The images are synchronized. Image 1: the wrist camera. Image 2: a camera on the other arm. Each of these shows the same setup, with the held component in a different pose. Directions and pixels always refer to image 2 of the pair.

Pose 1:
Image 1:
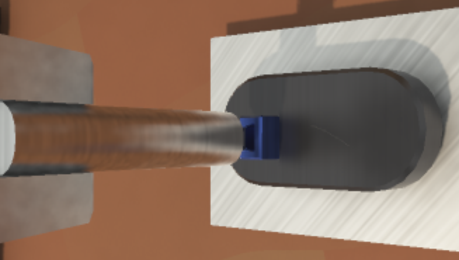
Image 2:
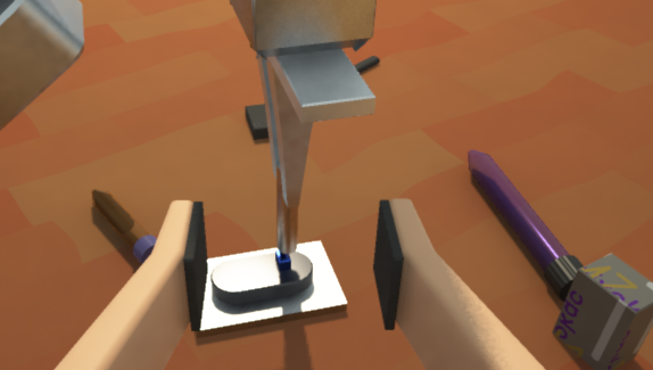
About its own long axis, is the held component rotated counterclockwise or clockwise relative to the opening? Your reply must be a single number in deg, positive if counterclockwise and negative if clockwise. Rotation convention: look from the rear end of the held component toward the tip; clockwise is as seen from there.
0

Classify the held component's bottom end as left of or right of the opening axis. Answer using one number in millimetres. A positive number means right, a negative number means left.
2
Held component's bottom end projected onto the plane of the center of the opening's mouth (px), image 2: [286, 254]

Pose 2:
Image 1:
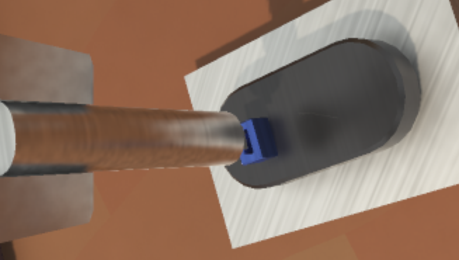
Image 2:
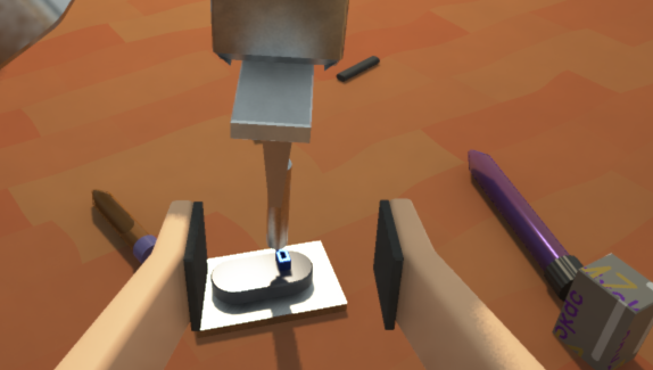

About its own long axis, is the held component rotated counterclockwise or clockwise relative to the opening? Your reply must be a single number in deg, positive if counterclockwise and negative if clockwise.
-1

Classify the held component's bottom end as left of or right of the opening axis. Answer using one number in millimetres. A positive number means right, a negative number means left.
-3
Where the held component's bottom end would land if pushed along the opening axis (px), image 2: [276, 256]

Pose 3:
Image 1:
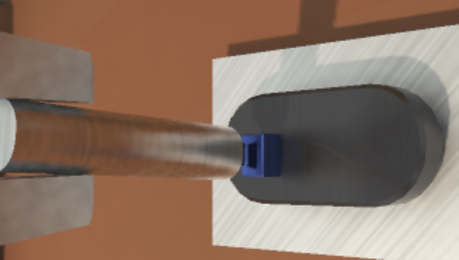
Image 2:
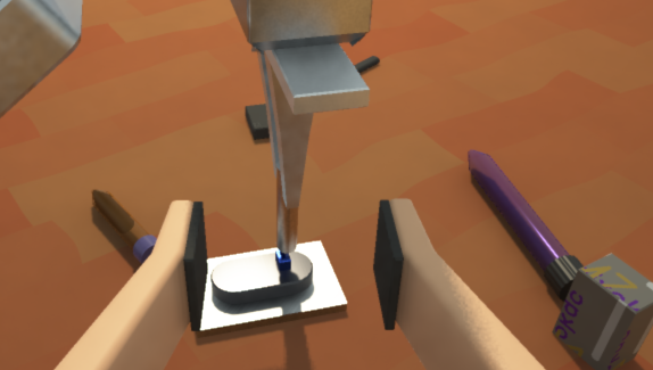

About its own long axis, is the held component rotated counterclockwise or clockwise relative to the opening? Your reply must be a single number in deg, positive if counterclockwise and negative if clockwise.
-2

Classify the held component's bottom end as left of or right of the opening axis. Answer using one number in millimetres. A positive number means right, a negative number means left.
1
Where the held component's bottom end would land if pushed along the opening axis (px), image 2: [286, 254]

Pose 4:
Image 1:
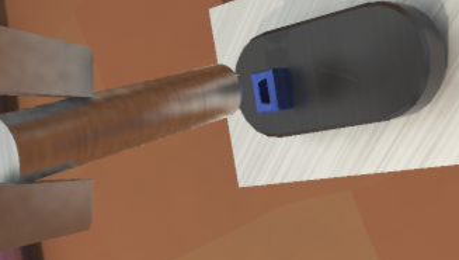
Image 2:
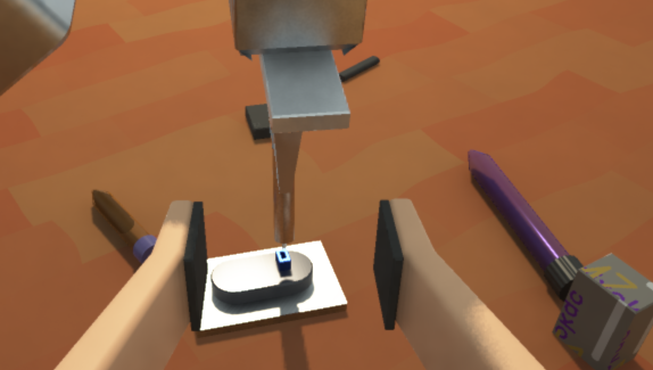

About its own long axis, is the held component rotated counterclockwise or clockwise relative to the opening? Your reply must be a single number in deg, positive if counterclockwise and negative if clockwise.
-19

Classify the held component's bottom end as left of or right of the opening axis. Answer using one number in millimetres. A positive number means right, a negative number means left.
1
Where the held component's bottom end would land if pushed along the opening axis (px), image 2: [284, 257]

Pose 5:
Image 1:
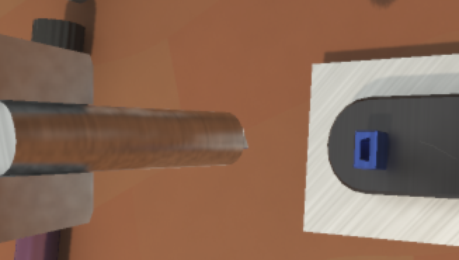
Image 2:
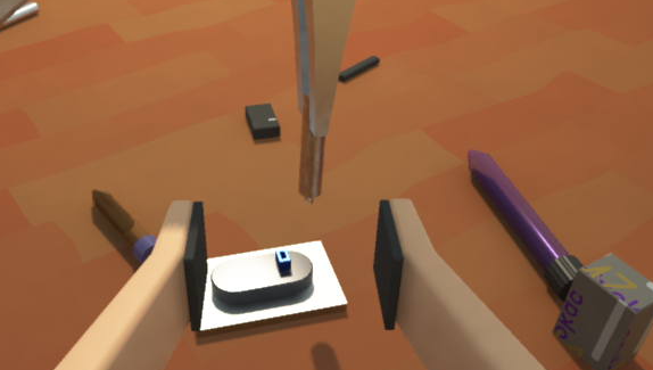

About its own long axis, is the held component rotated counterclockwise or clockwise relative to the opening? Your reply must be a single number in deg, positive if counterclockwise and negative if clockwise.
20

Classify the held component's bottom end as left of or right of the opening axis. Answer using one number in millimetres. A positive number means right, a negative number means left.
11
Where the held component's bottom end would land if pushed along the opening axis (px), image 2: [307, 250]
